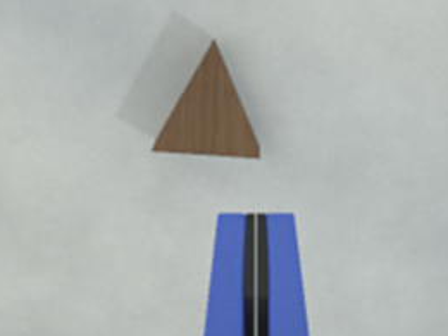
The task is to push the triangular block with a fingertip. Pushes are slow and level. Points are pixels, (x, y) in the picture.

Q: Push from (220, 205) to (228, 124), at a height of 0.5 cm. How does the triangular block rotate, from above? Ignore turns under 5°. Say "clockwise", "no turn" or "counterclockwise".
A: counterclockwise
